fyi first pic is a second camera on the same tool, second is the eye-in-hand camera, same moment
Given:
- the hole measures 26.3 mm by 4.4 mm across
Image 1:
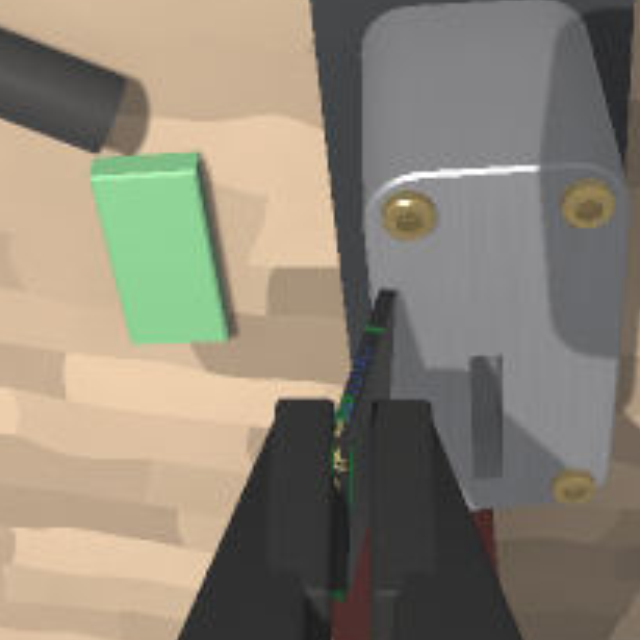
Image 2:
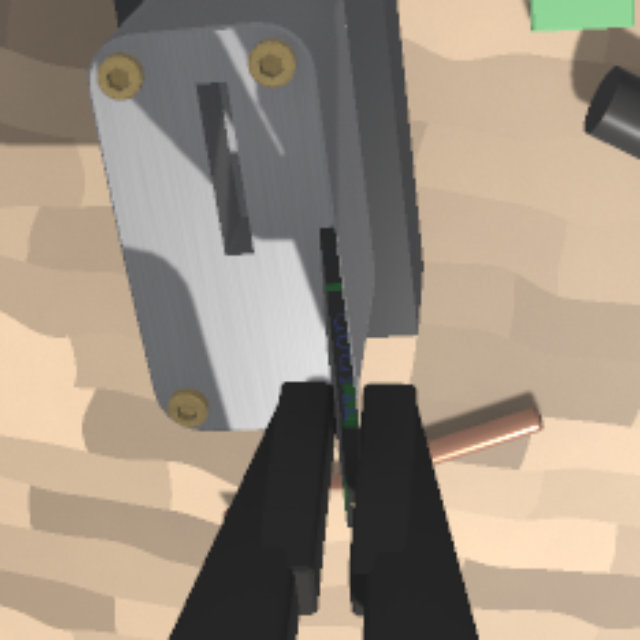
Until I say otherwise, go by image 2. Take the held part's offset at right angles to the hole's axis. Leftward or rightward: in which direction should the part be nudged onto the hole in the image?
Leftward

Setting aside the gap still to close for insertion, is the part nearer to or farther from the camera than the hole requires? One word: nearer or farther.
farther

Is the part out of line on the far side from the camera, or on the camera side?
On the far side from the camera, 10 mm.

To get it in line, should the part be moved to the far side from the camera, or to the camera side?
To the camera side, 10 mm.

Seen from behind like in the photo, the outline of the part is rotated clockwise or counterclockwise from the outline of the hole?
clockwise

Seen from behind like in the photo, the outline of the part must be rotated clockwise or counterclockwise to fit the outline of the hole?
counterclockwise

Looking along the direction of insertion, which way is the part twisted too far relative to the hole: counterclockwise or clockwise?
clockwise

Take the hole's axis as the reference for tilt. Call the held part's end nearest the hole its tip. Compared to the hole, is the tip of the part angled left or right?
Left.

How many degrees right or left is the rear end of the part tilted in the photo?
15° right.

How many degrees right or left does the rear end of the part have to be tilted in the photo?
15° left.

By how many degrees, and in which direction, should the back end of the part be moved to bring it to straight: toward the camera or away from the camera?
14°, toward the camera

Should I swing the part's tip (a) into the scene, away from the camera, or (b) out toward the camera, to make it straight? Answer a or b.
a

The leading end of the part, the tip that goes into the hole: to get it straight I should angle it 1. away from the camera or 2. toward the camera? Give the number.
1
